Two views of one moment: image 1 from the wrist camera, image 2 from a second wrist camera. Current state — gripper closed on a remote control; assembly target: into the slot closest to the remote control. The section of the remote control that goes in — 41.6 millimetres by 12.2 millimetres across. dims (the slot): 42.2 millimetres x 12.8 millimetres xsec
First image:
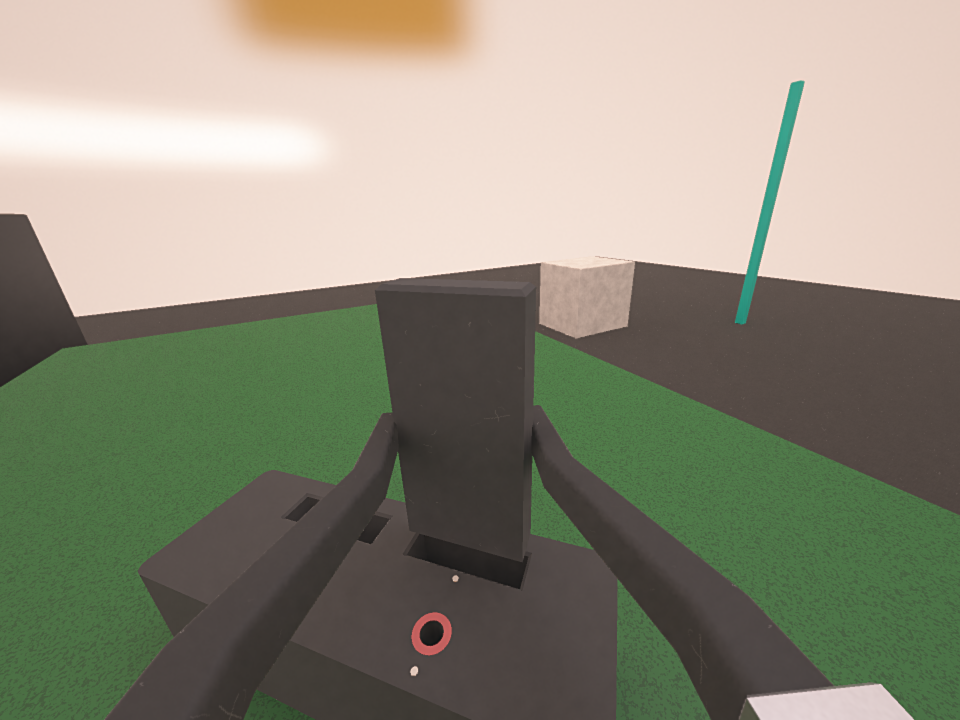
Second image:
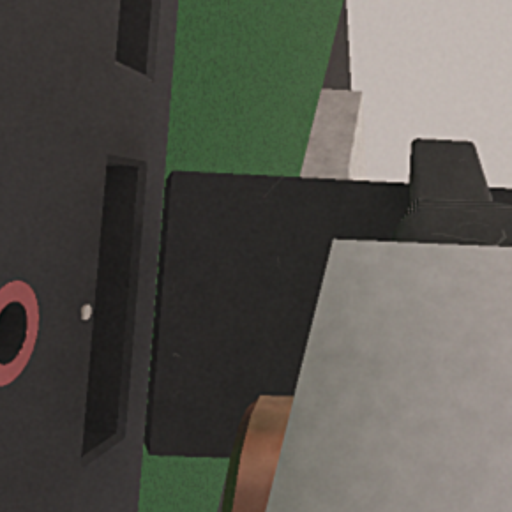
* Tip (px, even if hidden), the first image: x=469, y=534
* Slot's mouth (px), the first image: x=466, y=553
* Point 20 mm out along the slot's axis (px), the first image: x=463, y=510
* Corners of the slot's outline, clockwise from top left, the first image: x=422, y=526, x=528, y=554, x=519, y=587, x=406, y=553
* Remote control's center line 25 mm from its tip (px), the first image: x=466, y=478
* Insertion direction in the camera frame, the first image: [0.03, 0.93, 0.38]
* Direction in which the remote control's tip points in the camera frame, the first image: [0.03, 0.93, 0.38]
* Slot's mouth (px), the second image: x=116, y=303
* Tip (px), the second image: x=166, y=305
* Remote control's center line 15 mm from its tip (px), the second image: x=263, y=309
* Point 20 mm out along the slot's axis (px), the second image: x=250, y=308
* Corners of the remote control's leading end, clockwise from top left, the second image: x=165, y=179, x=186, y=182, x=166, y=424, x=143, y=442
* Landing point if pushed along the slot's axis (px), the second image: x=123, y=303
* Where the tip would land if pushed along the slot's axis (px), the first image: x=470, y=548

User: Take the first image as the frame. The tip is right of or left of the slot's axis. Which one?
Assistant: Right

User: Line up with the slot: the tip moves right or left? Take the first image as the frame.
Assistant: Left

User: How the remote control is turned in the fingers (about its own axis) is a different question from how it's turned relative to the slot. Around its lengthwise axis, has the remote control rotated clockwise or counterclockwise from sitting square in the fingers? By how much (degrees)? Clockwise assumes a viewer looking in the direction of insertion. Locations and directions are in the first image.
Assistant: 23° clockwise

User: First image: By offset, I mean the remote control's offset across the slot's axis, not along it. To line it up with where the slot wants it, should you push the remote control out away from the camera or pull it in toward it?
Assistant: Pull in

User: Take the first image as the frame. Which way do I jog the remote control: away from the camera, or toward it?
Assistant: toward

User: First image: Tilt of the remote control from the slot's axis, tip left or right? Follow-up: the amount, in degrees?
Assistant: 0°

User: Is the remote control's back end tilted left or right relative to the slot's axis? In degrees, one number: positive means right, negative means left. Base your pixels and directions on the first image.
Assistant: 0
